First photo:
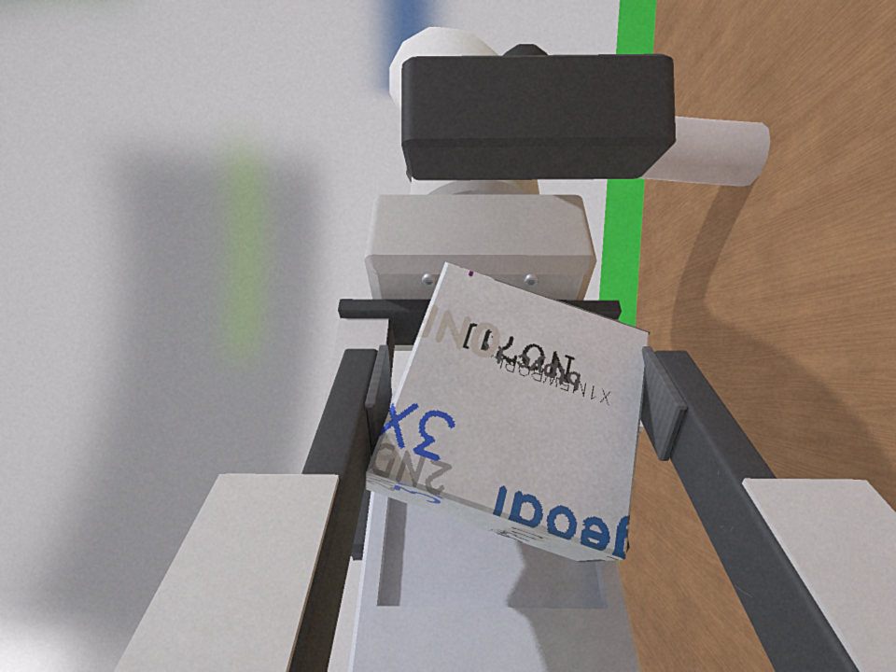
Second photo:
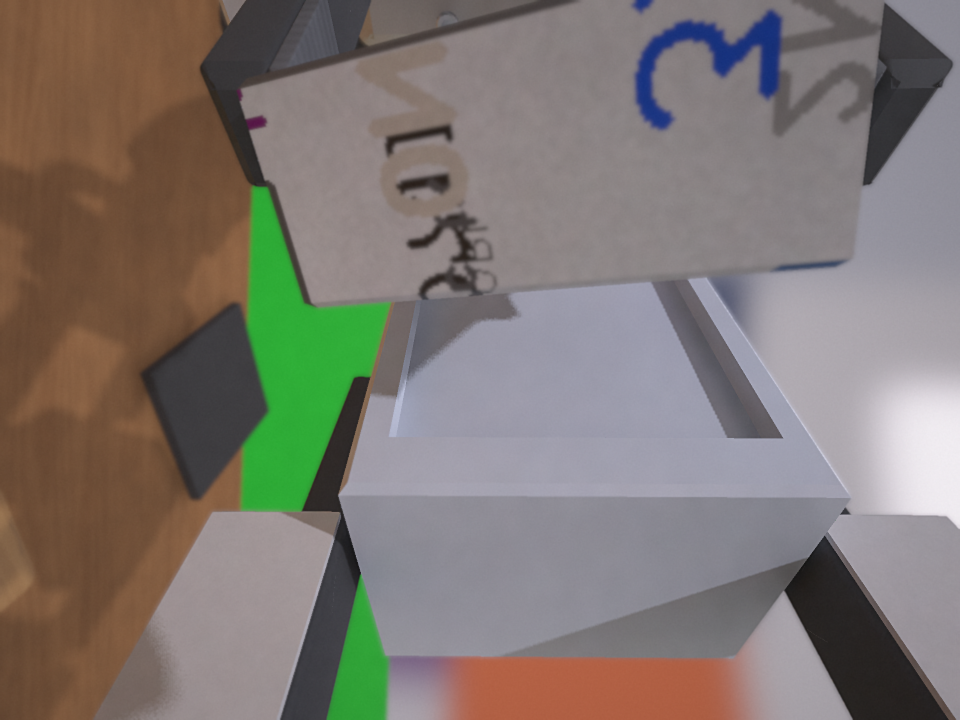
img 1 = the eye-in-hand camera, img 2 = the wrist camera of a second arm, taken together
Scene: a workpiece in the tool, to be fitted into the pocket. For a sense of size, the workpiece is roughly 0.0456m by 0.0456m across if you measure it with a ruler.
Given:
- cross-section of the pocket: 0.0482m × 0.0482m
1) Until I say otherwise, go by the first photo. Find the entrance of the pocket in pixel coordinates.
[487, 496]
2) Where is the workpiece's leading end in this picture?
[499, 422]
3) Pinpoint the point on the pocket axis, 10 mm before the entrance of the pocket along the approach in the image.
[489, 477]
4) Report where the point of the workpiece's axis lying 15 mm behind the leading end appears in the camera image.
[518, 401]
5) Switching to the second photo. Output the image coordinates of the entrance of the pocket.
[562, 324]
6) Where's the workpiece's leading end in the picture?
[569, 236]
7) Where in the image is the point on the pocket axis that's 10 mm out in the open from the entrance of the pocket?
[569, 268]
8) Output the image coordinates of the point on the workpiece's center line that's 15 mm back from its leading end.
[555, 101]
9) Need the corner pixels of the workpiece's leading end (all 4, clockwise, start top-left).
[317, 307], [459, 224], [741, 188], [835, 267]
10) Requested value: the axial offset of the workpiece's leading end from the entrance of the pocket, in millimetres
19.1 mm
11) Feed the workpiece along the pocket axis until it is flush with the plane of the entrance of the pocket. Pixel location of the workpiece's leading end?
[555, 358]
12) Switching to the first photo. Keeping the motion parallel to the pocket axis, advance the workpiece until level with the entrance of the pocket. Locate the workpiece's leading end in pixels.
[494, 463]
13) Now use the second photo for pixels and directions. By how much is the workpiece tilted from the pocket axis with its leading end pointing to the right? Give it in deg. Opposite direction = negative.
+12
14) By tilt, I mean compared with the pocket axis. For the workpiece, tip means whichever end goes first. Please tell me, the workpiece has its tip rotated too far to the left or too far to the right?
Too far to the right.
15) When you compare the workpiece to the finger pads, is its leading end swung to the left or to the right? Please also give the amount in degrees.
Right, 9°
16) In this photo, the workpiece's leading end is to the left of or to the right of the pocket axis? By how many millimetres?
Left, 0.5 mm
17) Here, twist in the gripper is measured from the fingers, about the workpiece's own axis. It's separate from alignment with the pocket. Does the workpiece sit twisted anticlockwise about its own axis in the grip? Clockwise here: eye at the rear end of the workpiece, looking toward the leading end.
No
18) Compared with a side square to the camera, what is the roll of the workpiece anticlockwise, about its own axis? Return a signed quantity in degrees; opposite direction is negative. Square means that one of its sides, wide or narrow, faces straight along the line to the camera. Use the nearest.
-9
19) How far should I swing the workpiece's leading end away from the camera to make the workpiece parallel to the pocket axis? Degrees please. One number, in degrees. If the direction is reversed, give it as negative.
+14
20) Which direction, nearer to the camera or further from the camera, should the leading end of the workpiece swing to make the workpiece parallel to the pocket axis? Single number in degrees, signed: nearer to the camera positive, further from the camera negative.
-14
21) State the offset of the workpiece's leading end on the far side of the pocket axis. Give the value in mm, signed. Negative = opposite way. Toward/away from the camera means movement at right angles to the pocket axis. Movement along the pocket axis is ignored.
-8.9
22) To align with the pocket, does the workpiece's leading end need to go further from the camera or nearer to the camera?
Further
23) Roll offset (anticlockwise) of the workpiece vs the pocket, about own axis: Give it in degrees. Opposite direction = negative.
-15
